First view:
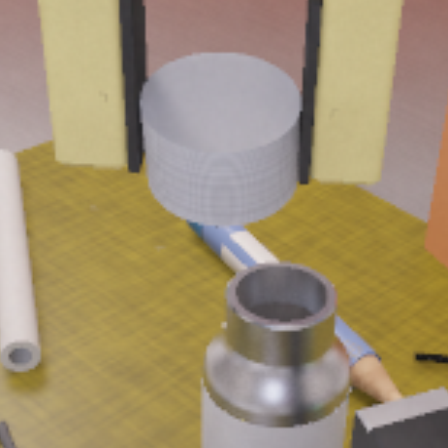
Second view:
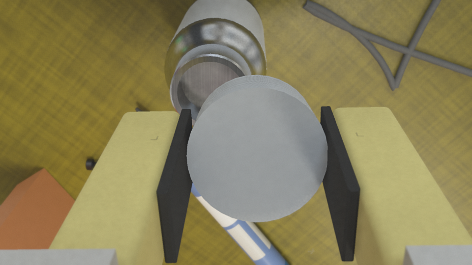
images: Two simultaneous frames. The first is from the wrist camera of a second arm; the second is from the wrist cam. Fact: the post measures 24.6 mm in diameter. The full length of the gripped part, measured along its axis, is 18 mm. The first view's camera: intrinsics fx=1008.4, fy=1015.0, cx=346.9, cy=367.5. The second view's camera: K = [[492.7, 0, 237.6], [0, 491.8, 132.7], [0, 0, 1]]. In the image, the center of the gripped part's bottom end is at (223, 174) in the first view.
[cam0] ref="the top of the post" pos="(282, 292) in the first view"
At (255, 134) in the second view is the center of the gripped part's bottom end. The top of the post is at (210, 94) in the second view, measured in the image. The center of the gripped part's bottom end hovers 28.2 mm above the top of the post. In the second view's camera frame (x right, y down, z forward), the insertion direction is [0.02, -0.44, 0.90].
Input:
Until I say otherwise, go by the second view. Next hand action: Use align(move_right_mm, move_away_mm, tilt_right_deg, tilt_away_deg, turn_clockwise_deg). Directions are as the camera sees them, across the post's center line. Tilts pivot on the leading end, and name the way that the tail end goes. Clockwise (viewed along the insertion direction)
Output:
align(-12.9, 1.8, 0, 11, 0)
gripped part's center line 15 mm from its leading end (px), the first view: (221, 113)
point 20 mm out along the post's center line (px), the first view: (286, 213)
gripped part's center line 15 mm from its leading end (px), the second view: (256, 153)
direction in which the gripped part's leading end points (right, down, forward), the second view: [0.01, -0.26, 0.97]
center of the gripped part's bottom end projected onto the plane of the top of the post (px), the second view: (254, 92)
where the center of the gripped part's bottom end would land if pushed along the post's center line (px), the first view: (222, 290)
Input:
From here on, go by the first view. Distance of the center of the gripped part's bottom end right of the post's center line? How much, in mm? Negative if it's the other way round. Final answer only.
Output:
-13.0
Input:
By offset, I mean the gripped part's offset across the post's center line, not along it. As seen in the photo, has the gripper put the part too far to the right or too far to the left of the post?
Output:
It has put it too far to the left.
